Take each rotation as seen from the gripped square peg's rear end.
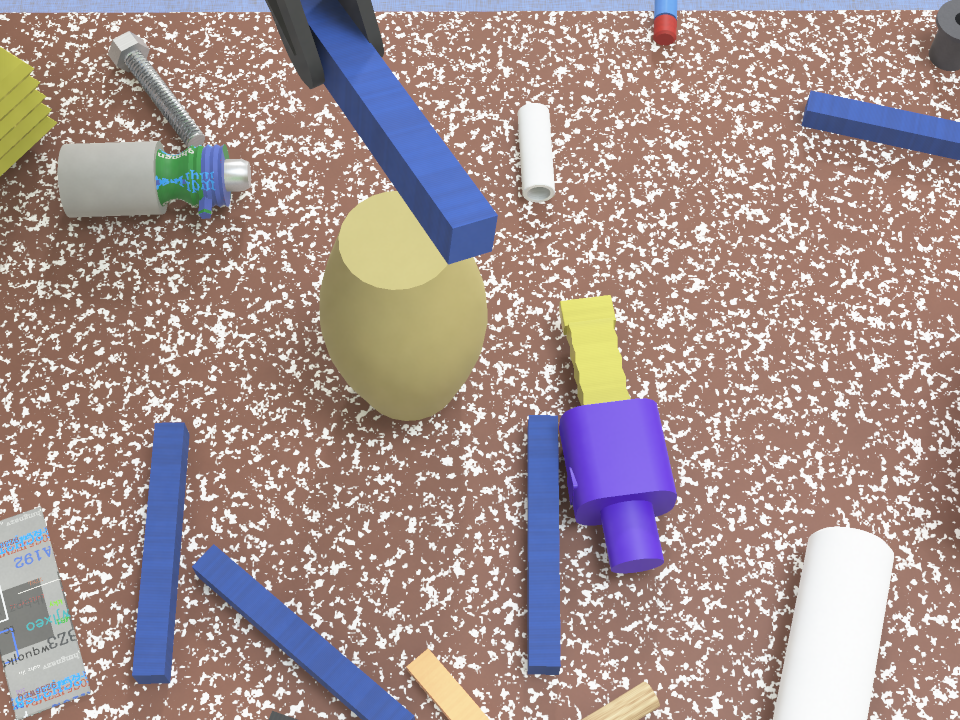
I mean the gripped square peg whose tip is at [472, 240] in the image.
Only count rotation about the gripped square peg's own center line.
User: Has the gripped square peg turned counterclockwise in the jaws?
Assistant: Yes
